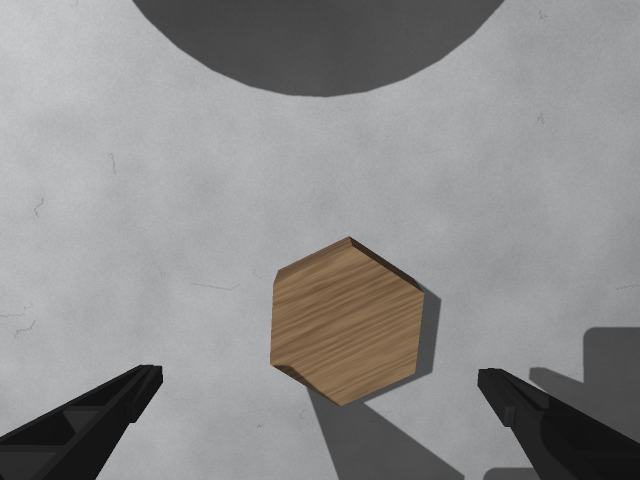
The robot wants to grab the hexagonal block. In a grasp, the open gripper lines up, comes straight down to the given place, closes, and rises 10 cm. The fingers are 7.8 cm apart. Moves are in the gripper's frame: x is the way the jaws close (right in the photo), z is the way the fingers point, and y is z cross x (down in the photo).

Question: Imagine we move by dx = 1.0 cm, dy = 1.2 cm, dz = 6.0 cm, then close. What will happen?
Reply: It's held firmly, and lifts cleanly.

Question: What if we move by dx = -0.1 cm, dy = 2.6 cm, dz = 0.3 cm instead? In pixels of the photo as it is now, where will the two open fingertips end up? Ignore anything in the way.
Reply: [170, 458] and [462, 461]

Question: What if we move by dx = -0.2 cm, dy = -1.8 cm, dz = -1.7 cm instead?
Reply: [120, 334] and [505, 338]

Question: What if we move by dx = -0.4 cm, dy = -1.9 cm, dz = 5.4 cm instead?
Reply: [202, 250] and [419, 252]
